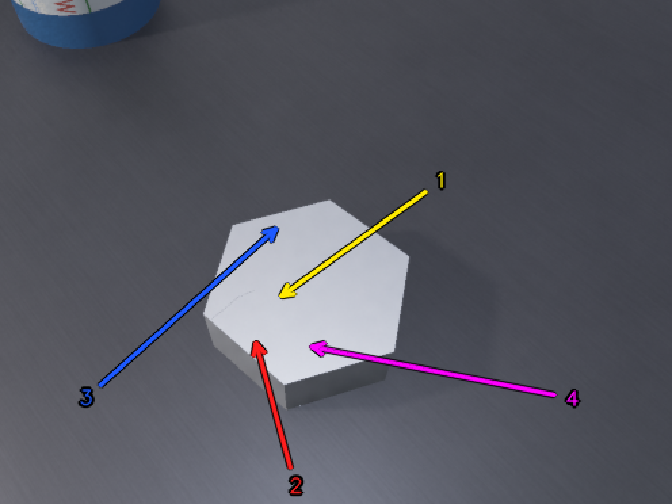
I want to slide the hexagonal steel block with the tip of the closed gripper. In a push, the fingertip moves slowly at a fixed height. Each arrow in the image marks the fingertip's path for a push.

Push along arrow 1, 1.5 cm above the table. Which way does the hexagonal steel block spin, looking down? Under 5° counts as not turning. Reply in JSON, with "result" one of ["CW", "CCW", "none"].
{"result": "CCW"}
